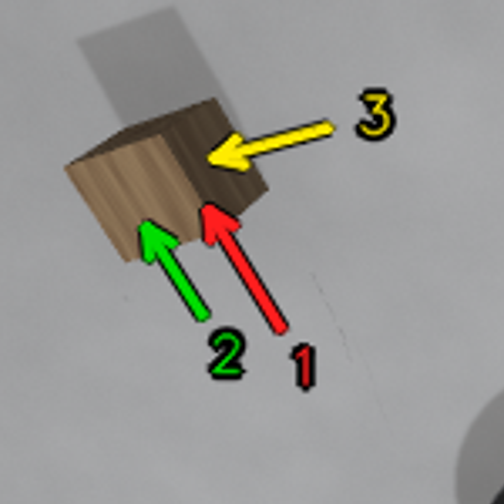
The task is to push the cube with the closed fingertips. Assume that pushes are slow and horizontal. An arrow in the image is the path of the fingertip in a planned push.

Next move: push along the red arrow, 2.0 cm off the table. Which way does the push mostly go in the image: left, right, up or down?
up

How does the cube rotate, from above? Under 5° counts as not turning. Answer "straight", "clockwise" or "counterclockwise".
counterclockwise
